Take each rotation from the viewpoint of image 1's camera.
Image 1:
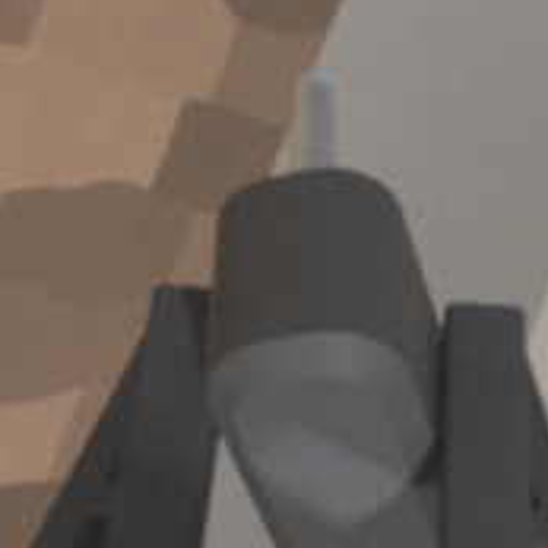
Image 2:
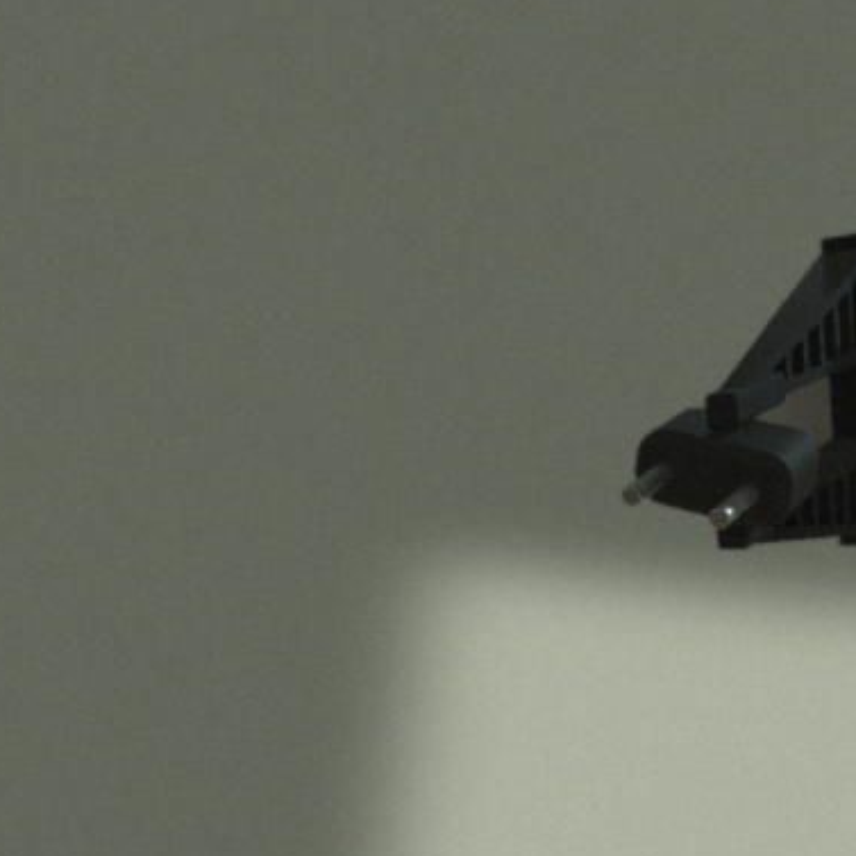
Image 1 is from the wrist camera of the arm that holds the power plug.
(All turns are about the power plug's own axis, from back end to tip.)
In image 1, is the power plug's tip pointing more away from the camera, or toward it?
Away
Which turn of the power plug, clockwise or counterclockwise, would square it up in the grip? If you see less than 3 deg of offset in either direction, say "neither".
Clockwise
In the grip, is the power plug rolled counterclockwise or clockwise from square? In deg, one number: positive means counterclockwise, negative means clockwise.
16
